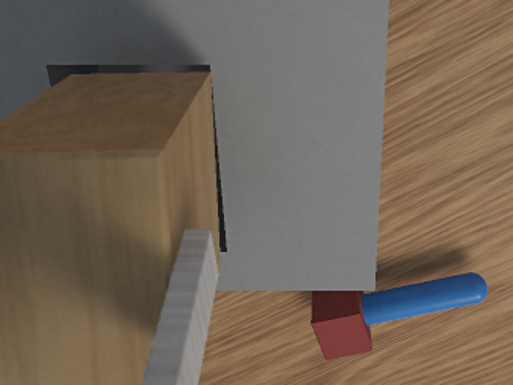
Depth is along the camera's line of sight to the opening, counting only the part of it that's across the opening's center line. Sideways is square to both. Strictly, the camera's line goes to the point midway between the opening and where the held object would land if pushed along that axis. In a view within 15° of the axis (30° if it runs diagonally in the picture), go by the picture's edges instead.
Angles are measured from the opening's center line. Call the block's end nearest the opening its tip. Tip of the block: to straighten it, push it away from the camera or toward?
Toward
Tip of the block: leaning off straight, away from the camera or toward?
Away
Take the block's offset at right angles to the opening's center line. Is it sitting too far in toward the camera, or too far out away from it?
Too far in toward the camera
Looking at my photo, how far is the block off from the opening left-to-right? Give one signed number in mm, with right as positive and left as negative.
+2 mm
